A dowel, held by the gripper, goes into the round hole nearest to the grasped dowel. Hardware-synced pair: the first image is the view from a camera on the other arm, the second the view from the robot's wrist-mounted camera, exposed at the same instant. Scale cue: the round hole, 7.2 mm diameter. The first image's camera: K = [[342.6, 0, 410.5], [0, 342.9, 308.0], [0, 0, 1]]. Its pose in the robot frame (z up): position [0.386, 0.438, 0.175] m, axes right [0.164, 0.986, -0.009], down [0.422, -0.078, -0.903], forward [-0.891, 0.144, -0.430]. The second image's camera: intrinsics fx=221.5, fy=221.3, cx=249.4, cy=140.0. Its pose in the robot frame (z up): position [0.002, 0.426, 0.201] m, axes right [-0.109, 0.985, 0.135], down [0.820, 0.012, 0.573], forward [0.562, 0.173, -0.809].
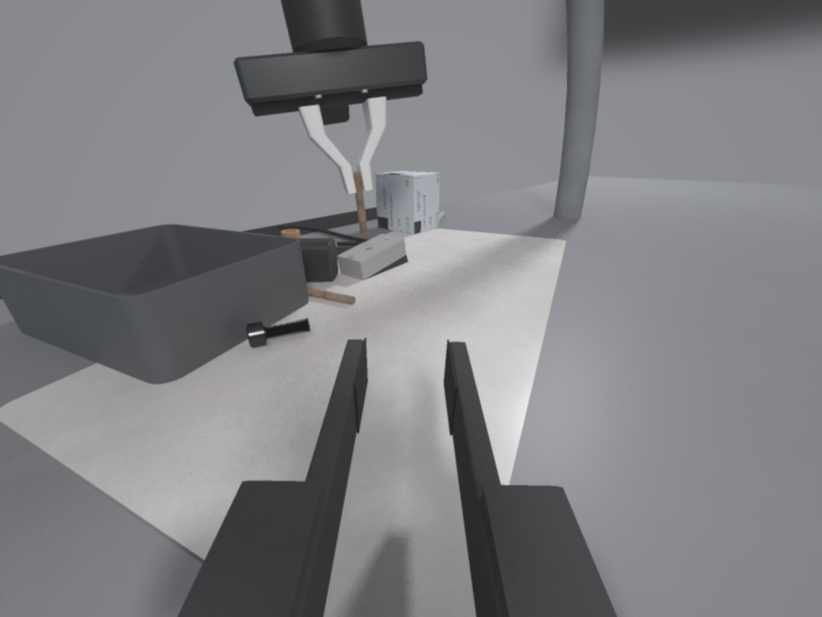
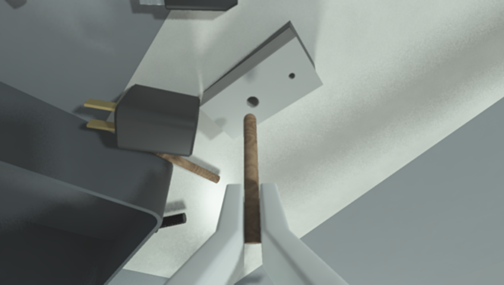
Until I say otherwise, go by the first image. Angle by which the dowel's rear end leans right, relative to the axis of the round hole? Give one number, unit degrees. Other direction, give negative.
2
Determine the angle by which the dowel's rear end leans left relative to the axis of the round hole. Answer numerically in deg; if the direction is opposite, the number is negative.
-2
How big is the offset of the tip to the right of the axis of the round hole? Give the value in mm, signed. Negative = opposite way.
-2.0
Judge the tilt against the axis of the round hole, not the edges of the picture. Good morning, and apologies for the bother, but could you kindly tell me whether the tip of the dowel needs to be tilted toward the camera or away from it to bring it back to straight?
Toward
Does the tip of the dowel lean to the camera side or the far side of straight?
It leans to the far side, by 20°.
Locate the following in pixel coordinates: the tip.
[364, 235]
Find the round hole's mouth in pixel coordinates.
[368, 248]
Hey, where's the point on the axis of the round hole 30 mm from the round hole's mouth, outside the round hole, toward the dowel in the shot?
[363, 218]
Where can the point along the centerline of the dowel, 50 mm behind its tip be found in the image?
[358, 188]
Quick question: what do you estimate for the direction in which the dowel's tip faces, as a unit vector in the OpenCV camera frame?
[0.00, 0.63, 0.78]
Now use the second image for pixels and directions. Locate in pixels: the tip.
[249, 114]
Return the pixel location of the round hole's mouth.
[252, 102]
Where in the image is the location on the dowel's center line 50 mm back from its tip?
[252, 210]
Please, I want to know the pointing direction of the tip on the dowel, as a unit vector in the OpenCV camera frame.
[-0.02, -0.87, 0.50]
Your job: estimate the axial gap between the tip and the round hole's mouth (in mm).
13.4 mm
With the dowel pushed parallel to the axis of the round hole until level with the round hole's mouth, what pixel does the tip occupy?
[249, 102]
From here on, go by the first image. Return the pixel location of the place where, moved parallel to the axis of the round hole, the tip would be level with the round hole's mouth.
[366, 248]
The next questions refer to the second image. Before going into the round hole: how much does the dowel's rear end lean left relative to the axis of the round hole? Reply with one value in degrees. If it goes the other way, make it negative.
2
